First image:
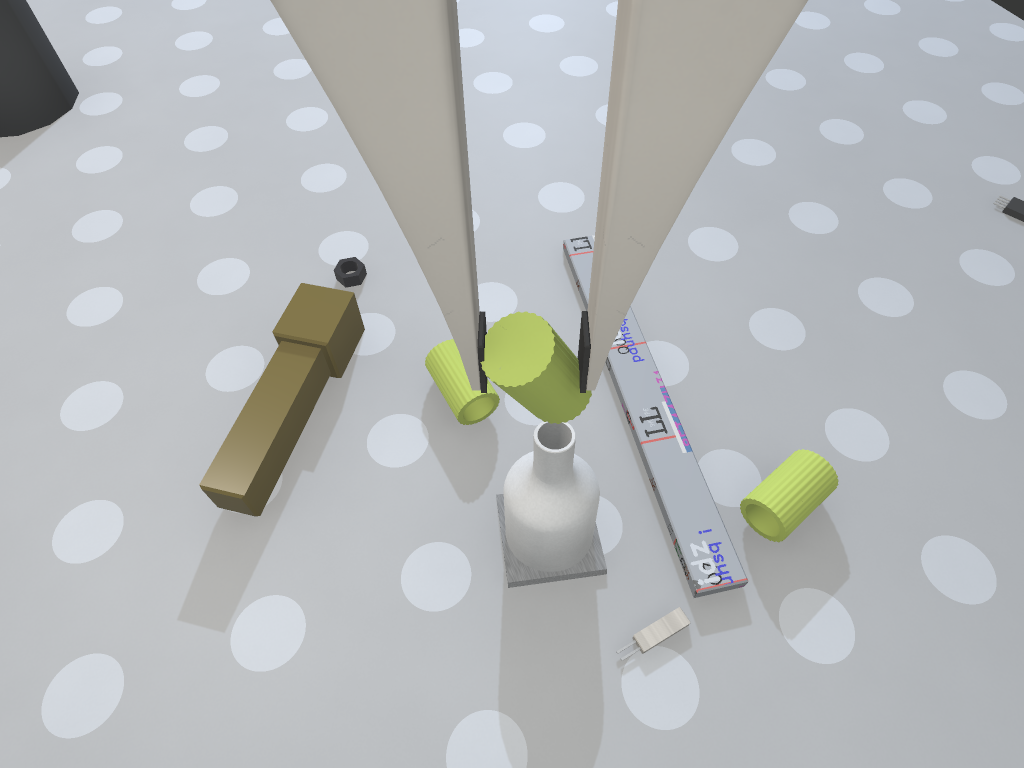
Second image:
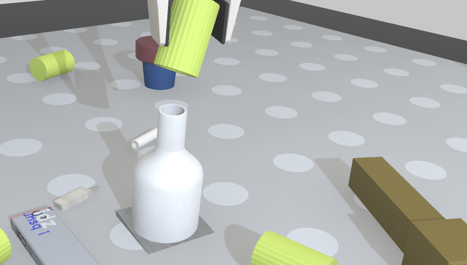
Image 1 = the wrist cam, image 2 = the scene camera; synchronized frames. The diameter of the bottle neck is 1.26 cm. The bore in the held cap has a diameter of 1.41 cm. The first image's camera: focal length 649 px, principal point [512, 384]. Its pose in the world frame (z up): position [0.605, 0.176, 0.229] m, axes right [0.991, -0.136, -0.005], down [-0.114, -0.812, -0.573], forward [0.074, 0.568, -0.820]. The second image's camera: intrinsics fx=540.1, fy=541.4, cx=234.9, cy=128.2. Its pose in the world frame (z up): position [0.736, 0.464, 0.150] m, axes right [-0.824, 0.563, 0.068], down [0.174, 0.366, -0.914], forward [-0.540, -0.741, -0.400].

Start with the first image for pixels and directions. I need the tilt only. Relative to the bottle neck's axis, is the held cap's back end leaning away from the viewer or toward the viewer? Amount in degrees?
21° toward
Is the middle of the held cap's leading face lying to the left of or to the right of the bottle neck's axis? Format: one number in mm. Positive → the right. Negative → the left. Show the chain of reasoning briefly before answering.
Leading end at [559, 390], bottle neck at [554, 435]
Gap along the axis ≈ 19.0 mm
Pushed straight on, it lands at [556, 430]
Its miss has a component of 1.5 px to the right
Scale that way ≈ 3.37 px/mm
Offset = 1.5 / 3.37 = 0.4 mm
=> 0.4
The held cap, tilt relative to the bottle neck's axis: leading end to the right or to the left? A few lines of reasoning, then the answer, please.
Leading end at [559, 390]
30 mm back along its center line: [518, 350]
If it were straight, that would be at [564, 311]
The difference has a component of 43.0 px to the left
At about 4.2 px/mm, that's 43.0 / 4.2 = 10.2 mm
Its back end leans asin(10.2 / 30) = 20° that way, so its leading end points to the right
=> Right
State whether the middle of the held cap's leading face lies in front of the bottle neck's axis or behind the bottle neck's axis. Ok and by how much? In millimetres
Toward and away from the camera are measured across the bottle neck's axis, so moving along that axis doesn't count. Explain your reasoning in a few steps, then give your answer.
The first image: leading end at [559, 390], bottle neck at [554, 435]
The second image: leading end at [175, 70], bottle neck at [172, 109]
Let g be the gap along the axis, d the offset away from the first image's camera, and s the offset to the right in the first image
s ≈ 0.5 mm
In the first image it looks 12.3 mm out along the axis: 0.58 g + 0.82 d = 12.3
In the second image it looks 16.3 mm out along the axis: 0.9 g - 0.42 d - 0.13 s = 16.3
Solving: g = 18.9 mm, d = 1.6 mm
=> 1.6 mm behind
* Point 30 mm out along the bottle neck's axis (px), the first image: [558, 368]
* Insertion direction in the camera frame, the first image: [0.02, 0.64, 0.77]
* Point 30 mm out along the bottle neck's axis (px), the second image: [177, 44]
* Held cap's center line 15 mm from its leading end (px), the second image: [186, 36]
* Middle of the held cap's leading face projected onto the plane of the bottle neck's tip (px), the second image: [172, 111]
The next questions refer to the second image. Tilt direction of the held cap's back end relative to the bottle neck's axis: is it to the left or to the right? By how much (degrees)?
13° right
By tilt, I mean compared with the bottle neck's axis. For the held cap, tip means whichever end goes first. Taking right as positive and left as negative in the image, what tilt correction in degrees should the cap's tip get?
13°
